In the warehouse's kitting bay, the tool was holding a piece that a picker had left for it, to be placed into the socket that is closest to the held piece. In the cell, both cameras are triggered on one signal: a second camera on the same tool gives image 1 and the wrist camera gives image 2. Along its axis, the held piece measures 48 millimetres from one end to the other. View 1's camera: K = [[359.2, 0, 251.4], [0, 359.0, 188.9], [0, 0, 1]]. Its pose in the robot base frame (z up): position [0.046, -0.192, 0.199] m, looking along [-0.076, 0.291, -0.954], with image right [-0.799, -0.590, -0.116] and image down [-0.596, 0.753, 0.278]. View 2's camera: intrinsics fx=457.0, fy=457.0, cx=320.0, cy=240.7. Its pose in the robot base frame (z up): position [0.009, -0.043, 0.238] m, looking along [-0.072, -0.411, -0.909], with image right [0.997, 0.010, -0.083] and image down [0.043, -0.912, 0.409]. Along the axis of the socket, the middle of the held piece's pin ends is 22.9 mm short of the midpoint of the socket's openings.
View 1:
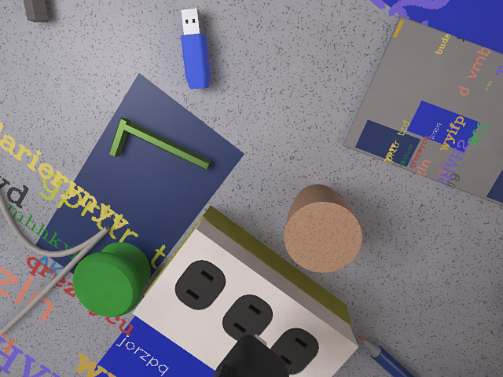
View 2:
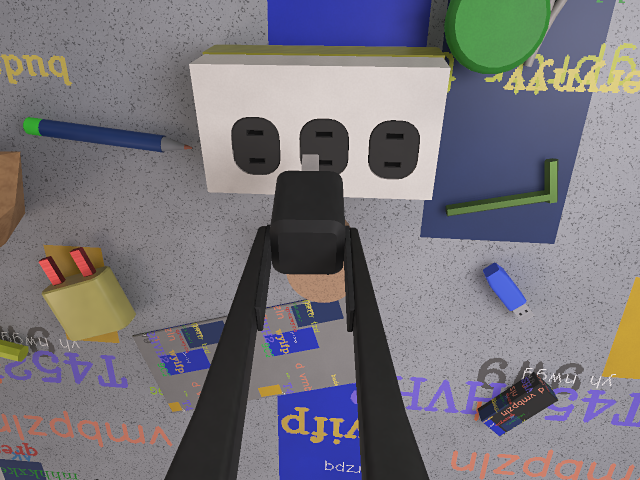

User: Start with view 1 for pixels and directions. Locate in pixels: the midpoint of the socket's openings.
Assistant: (247, 319)
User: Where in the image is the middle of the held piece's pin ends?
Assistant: (251, 350)
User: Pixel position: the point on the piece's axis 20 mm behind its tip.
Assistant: (251, 372)
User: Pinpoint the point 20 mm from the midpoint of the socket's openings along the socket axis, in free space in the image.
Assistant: (245, 342)
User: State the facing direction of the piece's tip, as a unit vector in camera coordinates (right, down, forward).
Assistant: [0.00, 0.00, 1.00]
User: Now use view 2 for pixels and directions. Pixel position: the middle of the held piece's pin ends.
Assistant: (310, 170)
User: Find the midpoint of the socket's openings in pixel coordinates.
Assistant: (324, 148)
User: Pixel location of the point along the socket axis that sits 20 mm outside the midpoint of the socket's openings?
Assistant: (320, 167)
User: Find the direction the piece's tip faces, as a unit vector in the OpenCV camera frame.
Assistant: [0.01, -0.66, 0.75]
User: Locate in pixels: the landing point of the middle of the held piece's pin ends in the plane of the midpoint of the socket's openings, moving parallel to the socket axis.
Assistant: (316, 148)
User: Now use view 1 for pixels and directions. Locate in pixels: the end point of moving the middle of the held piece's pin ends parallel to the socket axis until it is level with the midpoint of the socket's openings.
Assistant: (252, 322)
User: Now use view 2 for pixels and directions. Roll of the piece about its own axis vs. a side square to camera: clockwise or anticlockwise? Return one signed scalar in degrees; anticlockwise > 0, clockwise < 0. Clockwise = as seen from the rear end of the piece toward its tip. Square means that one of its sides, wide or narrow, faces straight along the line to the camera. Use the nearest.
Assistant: +2
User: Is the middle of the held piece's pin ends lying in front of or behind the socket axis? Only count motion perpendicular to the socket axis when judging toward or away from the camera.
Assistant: behind
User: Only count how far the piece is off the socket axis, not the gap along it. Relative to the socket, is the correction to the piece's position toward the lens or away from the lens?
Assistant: Toward the lens
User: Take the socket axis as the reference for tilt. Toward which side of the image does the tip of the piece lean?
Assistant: Left
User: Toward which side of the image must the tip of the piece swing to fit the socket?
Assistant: Right
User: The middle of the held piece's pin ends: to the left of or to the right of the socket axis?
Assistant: left
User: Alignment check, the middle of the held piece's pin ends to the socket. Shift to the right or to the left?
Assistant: right
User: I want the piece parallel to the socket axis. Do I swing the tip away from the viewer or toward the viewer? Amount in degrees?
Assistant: away, 8 deg
